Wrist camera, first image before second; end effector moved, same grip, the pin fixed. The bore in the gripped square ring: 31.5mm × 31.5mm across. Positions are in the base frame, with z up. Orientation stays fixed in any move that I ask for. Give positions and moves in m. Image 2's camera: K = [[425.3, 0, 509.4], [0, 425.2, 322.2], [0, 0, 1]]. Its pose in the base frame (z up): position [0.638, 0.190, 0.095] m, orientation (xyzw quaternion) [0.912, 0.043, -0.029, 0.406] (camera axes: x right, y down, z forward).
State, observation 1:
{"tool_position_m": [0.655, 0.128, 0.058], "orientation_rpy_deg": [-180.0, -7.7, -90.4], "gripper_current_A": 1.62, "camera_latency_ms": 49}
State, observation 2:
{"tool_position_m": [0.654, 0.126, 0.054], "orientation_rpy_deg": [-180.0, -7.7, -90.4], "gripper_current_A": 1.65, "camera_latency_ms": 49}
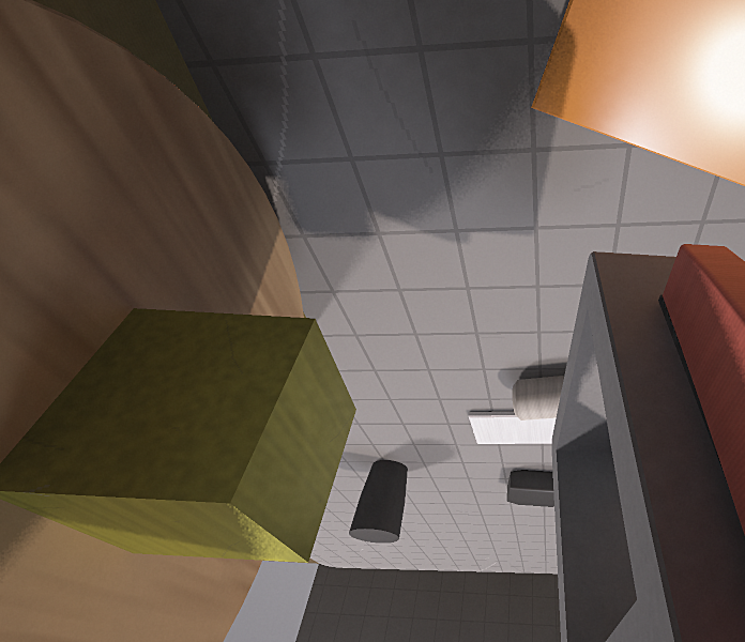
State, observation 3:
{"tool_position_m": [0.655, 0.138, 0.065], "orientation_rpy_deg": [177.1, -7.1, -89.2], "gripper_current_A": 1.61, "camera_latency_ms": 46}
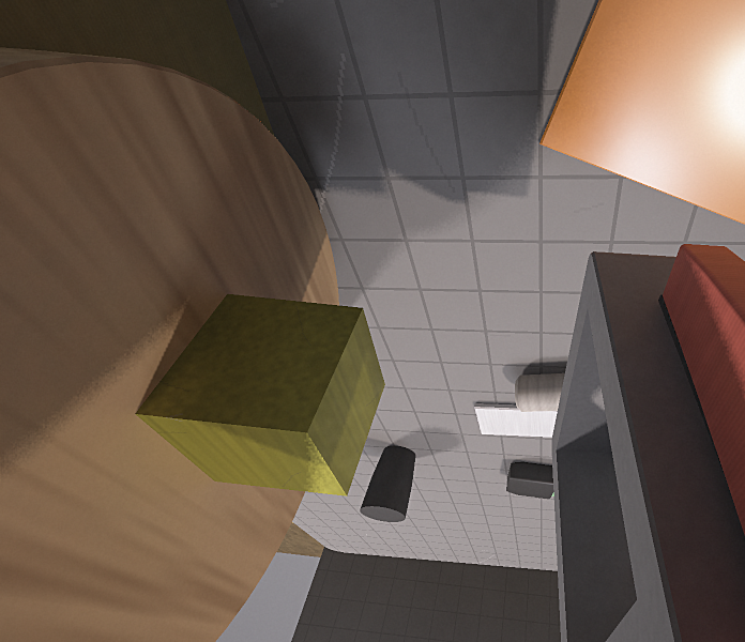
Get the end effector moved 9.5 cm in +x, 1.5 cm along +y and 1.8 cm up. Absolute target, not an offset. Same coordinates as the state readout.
[0.750, 0.153, 0.083]
